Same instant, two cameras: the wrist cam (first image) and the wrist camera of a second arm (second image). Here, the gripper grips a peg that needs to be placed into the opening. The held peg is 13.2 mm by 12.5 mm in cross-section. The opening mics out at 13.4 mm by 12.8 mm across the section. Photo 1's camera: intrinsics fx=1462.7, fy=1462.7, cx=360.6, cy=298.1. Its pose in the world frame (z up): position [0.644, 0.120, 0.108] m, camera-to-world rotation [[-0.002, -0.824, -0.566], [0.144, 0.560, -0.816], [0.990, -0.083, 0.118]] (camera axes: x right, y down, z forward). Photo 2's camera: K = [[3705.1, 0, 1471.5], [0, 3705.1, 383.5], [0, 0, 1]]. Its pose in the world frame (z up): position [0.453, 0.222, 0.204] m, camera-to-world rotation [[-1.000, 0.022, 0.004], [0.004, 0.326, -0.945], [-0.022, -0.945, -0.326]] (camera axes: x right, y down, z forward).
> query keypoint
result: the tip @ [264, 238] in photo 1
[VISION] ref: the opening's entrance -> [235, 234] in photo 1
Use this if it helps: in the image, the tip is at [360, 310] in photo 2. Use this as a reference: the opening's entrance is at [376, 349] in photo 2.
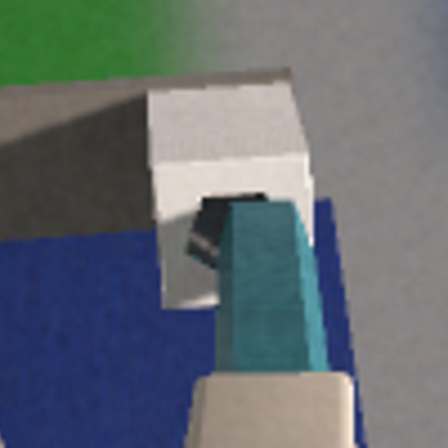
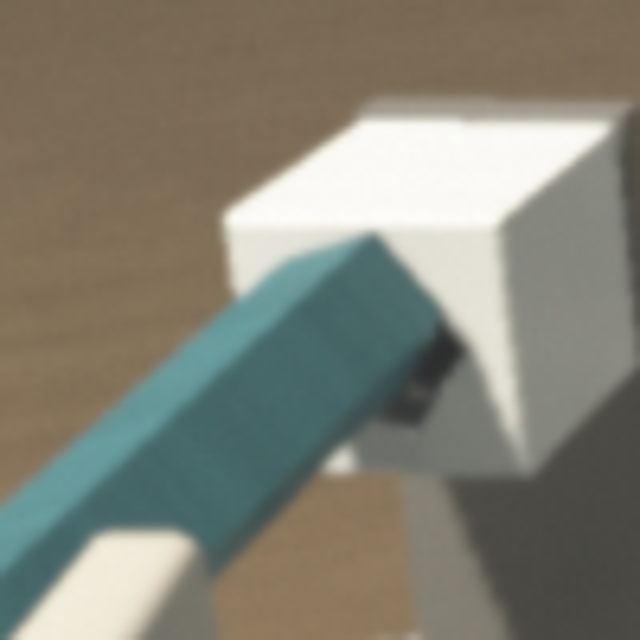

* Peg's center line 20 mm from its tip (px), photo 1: [268, 309]
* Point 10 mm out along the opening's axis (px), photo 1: [240, 268]
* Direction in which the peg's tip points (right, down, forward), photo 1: [-0.08, -0.47, 0.88]
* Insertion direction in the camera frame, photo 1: [-0.14, -0.47, 0.87]
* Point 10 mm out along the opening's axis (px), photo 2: [325, 391]
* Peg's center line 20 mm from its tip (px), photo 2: [254, 412]
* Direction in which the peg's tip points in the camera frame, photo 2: [0.10, -0.38, 0.92]
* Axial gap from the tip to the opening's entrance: 0.0019 m
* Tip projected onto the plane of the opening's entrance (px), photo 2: [370, 302]
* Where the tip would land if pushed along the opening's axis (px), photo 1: [263, 232]
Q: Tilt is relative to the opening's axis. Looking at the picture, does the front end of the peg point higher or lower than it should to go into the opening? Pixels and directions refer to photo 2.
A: higher
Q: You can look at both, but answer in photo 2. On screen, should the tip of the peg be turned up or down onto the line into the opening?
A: down
